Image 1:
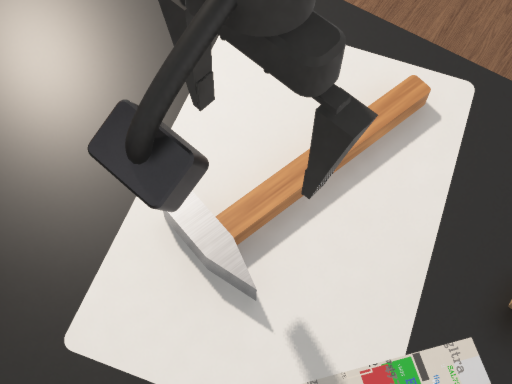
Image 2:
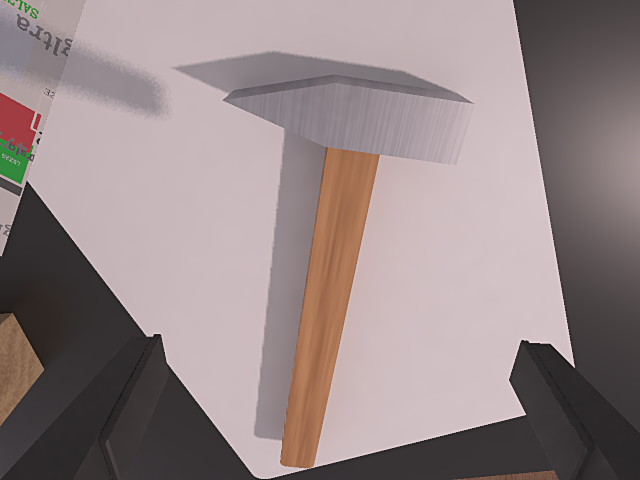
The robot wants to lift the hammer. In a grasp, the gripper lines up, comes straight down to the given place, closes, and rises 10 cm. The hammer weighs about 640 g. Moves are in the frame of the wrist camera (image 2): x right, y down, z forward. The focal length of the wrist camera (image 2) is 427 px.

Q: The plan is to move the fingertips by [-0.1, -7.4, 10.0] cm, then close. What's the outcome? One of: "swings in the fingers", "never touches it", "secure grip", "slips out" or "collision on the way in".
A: collision on the way in

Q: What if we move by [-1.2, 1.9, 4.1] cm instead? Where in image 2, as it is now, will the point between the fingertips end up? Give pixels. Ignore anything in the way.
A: [302, 378]

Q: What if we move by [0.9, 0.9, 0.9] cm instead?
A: [369, 377]

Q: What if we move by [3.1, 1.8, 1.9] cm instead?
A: [431, 394]

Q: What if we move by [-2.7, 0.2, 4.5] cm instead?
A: [265, 331]

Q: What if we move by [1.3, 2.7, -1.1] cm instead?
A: [390, 472]

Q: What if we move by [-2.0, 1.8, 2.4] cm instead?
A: [277, 391]

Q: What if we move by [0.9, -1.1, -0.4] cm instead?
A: [372, 321]

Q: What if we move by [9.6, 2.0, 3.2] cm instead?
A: [602, 387]
